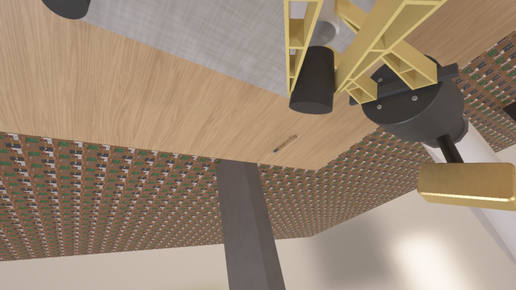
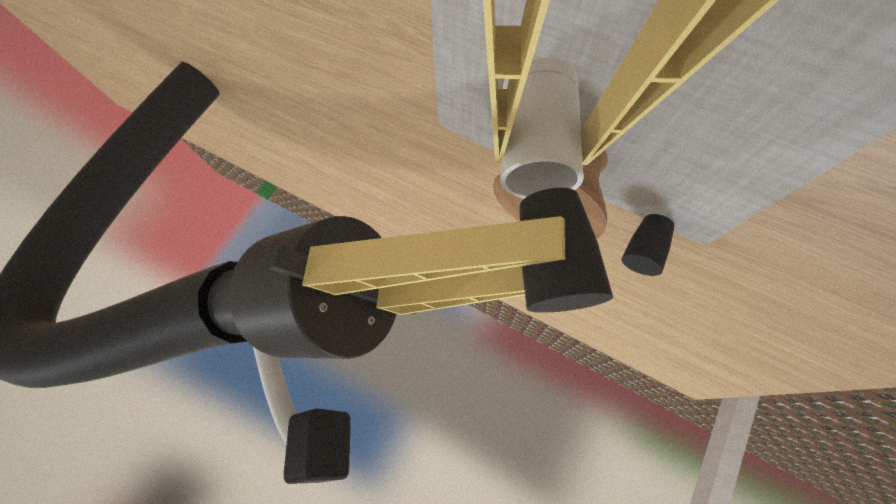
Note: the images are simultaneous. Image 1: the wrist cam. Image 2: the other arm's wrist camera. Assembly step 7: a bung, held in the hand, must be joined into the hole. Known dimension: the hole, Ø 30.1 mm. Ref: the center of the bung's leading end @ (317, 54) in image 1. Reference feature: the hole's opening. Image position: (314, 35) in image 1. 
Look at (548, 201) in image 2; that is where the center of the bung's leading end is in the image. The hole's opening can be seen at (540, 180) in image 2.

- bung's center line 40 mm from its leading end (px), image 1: (310, 105)
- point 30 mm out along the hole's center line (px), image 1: (314, 71)
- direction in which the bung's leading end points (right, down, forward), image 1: [0.16, -0.98, 0.11]
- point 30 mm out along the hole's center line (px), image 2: (541, 245)
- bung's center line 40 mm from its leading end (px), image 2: (567, 297)
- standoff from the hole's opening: 12.6 mm
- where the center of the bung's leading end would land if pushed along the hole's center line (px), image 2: (548, 174)
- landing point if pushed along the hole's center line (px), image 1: (317, 39)
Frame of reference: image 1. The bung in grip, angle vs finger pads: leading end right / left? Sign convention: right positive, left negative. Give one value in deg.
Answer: 6
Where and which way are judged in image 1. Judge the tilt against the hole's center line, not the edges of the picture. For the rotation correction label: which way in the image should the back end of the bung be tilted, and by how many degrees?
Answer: Right, 8°
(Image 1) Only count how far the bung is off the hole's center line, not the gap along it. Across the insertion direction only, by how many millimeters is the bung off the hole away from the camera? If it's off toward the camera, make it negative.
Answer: +5.4 mm
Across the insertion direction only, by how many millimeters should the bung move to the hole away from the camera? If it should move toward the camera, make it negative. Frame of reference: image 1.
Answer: -5.4 mm
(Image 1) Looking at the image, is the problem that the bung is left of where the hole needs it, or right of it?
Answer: It's right of it.
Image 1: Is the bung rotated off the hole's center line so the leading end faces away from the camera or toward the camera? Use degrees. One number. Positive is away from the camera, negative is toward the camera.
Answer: -5
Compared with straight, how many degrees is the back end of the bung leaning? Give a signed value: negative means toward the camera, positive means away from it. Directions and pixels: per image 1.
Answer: +5°
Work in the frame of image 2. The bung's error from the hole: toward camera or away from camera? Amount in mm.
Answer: Toward camera, 4.9 mm.
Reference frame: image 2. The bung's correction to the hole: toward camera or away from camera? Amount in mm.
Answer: Away from camera, 4.9 mm.
